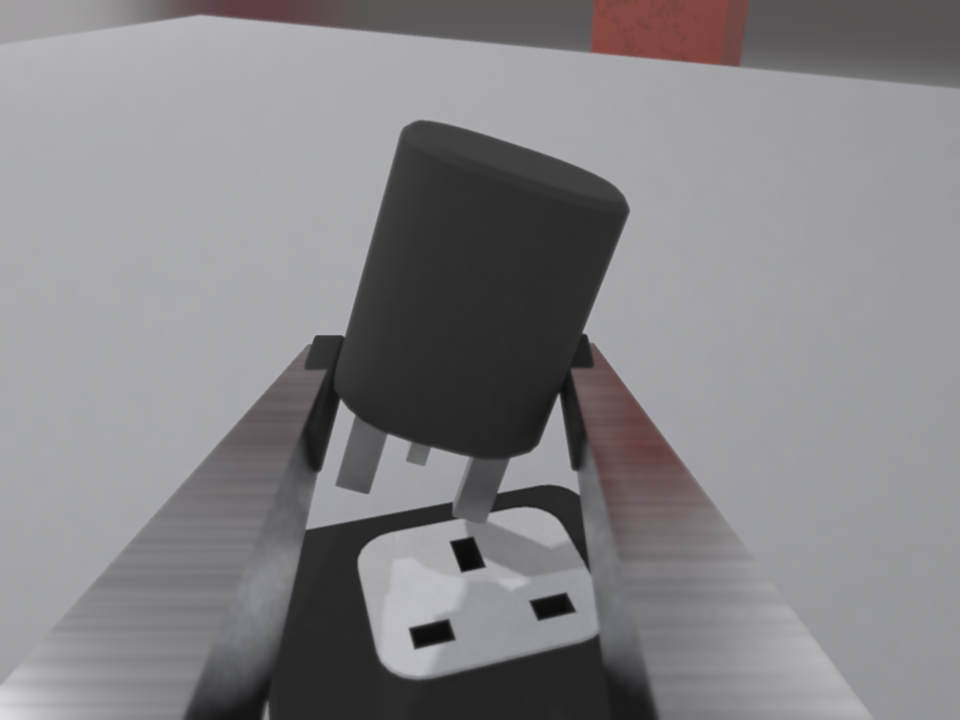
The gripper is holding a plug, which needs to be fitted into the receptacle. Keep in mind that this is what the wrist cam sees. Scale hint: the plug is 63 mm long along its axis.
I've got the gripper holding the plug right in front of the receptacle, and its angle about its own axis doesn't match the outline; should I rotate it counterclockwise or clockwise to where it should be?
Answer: Rotate it 16° counterclockwise.
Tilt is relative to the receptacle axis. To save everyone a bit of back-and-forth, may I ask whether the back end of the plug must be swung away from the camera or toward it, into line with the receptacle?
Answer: Toward
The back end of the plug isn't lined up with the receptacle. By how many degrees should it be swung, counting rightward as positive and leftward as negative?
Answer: -18°
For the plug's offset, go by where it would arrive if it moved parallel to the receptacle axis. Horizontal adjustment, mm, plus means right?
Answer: 11 mm
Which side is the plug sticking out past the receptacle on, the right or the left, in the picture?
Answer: left
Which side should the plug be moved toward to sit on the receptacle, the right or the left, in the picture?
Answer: right
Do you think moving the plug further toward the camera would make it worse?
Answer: No
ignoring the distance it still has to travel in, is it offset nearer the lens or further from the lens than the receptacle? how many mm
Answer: further from the lens, 17 mm
